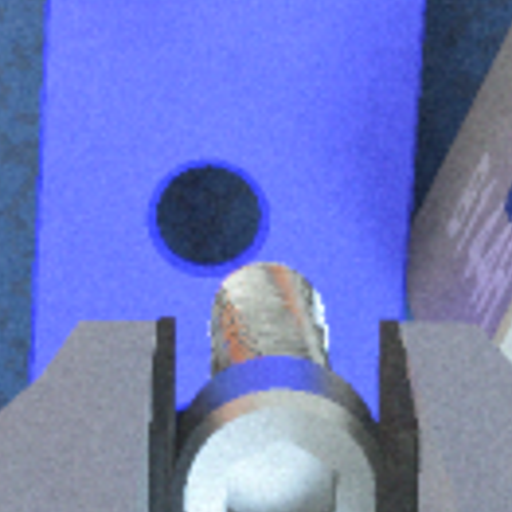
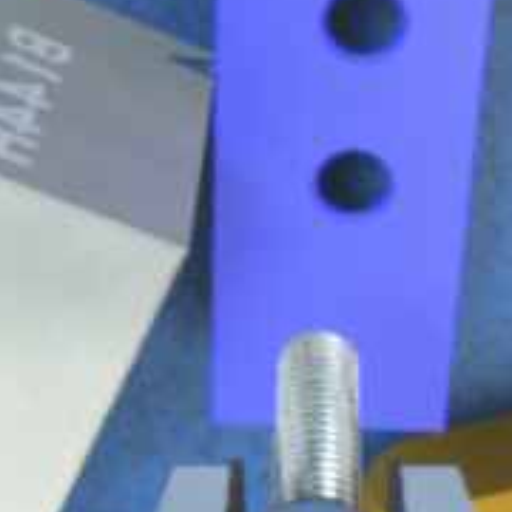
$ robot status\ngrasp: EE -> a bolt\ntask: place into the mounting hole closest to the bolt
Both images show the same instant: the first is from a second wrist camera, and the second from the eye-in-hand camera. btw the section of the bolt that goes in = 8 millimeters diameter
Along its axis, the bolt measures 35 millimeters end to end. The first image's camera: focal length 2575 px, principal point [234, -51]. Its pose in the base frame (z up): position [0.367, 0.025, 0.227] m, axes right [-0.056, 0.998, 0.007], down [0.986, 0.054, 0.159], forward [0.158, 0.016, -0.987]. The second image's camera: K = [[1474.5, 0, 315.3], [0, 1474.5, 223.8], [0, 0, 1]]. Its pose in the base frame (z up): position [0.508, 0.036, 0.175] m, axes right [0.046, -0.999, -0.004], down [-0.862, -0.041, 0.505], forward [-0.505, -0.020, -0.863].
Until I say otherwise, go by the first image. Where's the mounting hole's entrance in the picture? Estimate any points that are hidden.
[208, 218]
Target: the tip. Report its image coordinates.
[266, 312]
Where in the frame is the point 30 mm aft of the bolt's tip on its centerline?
[278, 465]
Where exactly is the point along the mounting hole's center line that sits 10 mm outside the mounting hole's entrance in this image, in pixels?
[208, 251]
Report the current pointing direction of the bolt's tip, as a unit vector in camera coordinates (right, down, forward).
[-0.01, -0.16, 0.99]
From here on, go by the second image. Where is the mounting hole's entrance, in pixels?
[353, 186]
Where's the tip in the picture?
[318, 360]
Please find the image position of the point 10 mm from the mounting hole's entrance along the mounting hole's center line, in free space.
[354, 228]
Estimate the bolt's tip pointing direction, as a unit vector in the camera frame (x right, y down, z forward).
[0.01, -0.51, 0.86]
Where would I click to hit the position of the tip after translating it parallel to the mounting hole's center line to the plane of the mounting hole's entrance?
[318, 201]
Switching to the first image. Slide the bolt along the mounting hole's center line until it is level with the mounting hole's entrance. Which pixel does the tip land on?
[258, 194]
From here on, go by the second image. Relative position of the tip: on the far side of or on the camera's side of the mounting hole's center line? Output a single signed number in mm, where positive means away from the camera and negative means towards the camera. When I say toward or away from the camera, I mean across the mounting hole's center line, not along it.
2.0
